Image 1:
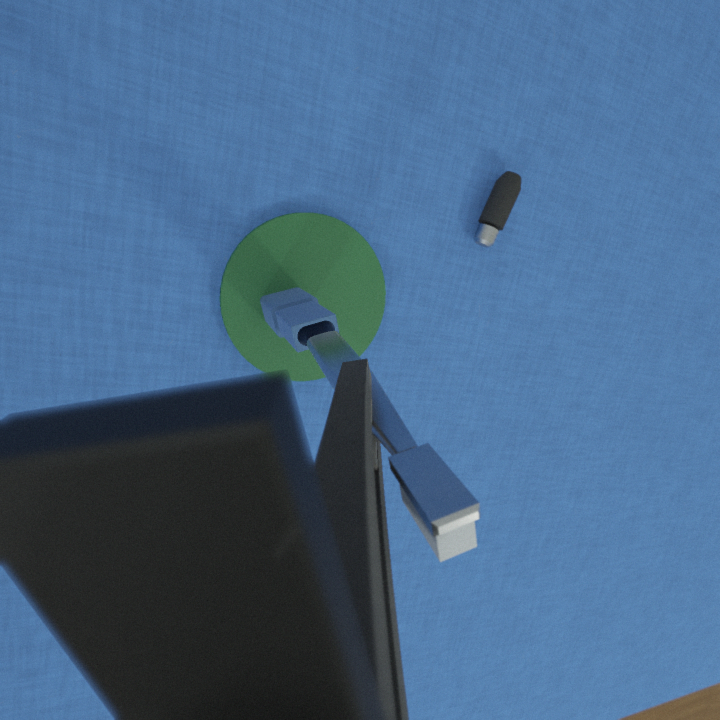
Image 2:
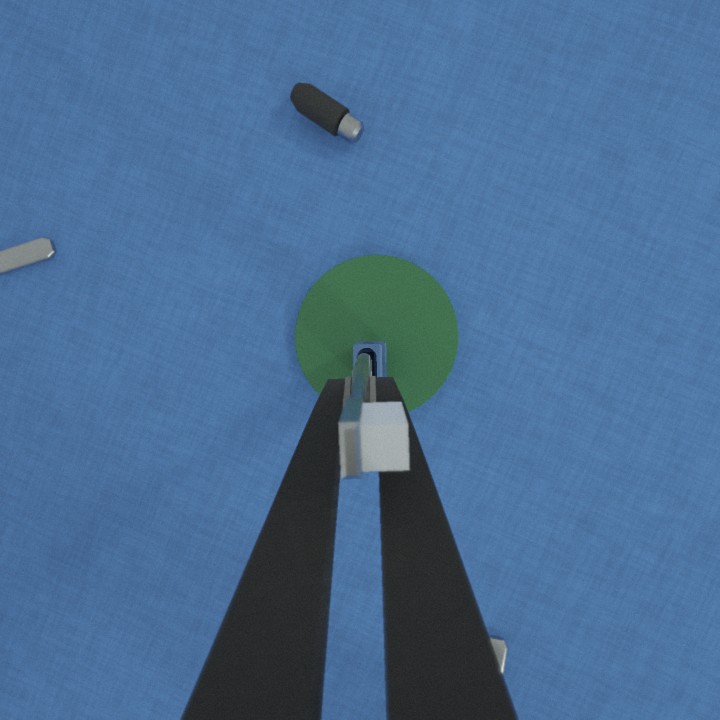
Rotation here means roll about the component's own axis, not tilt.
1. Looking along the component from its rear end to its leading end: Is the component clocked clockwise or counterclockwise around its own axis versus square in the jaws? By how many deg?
0°
